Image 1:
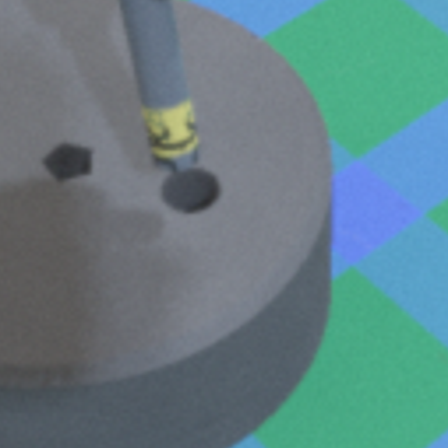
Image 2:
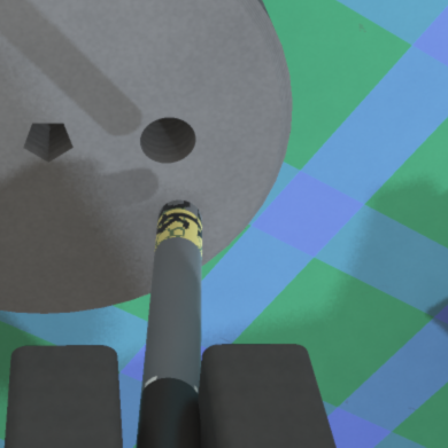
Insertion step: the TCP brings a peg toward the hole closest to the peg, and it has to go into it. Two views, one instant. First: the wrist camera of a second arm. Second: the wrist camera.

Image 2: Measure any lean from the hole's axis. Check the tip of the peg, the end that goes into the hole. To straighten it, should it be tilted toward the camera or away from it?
Toward the camera
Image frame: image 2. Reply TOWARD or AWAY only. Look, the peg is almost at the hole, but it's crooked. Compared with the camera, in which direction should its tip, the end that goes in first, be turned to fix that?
TOWARD
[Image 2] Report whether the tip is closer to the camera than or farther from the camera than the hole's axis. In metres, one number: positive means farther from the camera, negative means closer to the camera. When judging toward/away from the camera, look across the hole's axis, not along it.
0.0047
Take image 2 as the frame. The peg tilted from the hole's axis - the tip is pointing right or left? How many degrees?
6° right
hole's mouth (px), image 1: (190, 190)
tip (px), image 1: (177, 160)
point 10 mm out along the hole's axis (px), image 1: (184, 137)
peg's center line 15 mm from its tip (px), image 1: (156, 56)
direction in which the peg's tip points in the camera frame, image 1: [0.05, 0.69, 0.72]
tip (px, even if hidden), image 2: (180, 217)
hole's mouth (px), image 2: (167, 140)
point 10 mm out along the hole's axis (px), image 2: (175, 185)
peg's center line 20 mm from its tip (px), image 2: (175, 311)
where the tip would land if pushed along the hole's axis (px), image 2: (171, 167)
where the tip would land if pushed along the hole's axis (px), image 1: (184, 217)
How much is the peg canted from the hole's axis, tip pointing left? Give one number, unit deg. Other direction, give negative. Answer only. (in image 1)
-4
